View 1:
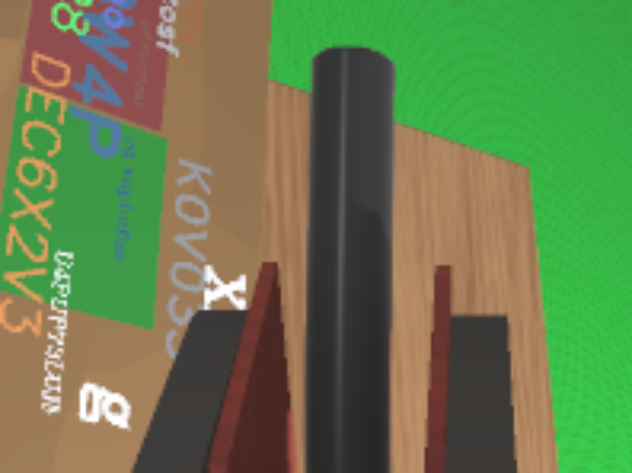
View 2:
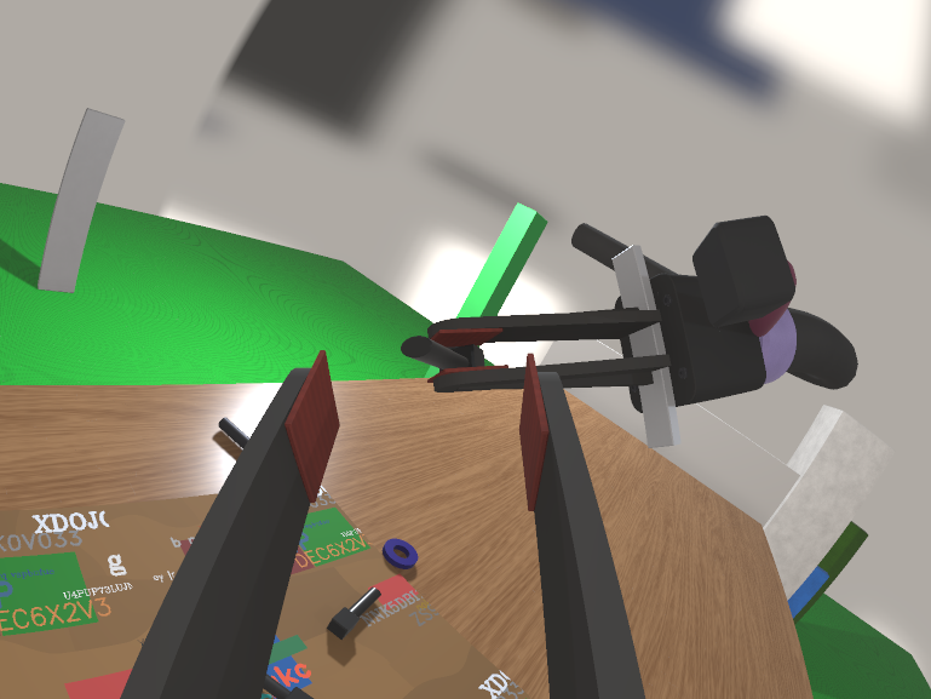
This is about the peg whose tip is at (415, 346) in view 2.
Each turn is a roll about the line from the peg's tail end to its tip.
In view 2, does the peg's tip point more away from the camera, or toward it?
Toward

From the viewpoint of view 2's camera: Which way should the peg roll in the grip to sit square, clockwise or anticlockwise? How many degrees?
3.5° anticlockwise
